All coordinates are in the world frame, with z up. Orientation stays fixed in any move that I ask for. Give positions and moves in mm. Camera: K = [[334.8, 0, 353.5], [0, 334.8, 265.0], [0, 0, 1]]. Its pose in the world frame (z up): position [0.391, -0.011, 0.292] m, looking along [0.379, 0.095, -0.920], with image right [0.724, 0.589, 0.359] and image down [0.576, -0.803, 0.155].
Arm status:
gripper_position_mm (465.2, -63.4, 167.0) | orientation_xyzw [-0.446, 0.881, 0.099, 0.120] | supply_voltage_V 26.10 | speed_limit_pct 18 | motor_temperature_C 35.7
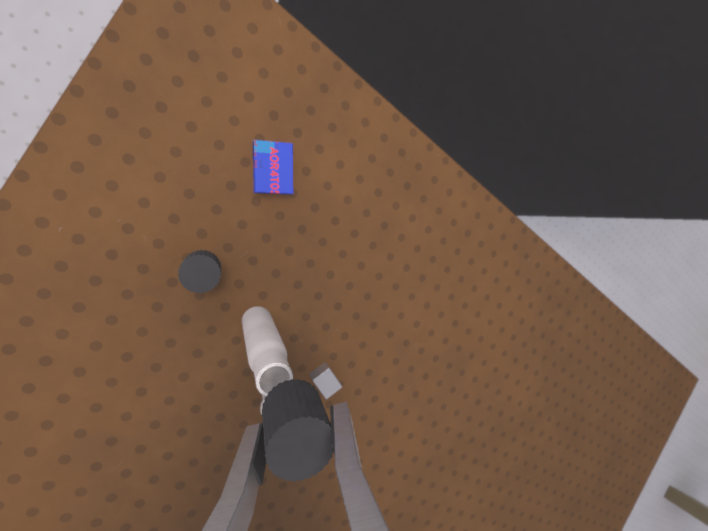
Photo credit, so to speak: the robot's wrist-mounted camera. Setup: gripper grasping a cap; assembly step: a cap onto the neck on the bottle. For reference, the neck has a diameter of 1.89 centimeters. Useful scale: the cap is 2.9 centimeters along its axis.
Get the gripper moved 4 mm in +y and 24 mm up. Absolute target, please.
(465.2, -59.4, 191.0)
